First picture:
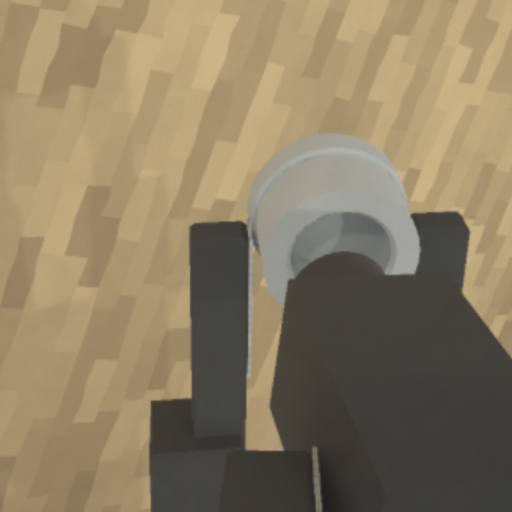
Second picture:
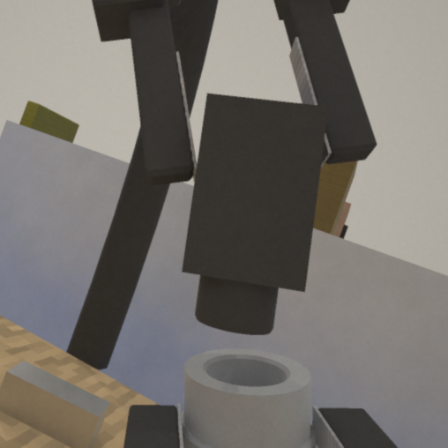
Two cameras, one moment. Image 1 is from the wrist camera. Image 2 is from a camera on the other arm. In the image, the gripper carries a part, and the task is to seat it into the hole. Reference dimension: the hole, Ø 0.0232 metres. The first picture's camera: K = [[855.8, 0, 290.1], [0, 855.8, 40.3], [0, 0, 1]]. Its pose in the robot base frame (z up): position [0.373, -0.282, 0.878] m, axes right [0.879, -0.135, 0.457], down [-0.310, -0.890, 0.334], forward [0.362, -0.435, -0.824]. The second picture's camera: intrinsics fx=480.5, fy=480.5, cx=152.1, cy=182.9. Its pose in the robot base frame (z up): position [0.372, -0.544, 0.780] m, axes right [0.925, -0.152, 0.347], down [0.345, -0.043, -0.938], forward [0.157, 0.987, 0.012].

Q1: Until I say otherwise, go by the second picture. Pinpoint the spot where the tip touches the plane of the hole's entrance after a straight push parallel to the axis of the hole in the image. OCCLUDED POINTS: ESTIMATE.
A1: [232, 368]
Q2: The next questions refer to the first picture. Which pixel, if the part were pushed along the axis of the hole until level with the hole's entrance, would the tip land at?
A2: [325, 259]
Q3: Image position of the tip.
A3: [335, 296]
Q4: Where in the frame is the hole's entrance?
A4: [342, 258]
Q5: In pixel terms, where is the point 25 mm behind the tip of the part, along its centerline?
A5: [377, 376]
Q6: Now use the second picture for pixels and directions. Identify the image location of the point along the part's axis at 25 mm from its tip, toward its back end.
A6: [244, 239]
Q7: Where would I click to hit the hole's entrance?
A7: [245, 369]
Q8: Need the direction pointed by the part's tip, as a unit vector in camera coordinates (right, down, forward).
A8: [-0.14, 0.99, -0.06]
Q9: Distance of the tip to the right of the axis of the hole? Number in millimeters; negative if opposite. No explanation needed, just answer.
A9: -3.8
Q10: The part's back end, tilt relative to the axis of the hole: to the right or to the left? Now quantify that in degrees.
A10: right, 7 deg
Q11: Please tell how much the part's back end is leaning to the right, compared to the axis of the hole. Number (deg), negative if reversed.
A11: 7
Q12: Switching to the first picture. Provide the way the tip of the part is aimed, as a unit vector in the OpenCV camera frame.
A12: [-0.26, -0.32, 0.91]
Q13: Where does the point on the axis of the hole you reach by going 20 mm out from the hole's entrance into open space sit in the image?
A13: [360, 317]
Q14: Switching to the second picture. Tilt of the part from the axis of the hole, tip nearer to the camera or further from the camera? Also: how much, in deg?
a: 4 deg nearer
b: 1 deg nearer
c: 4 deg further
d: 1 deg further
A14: a
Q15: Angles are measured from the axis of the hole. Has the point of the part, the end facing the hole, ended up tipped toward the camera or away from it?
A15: Toward the camera
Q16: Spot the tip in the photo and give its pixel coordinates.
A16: [233, 324]
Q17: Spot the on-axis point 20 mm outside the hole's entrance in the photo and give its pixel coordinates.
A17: [246, 300]
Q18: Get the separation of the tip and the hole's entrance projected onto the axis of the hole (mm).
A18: 13.0 mm
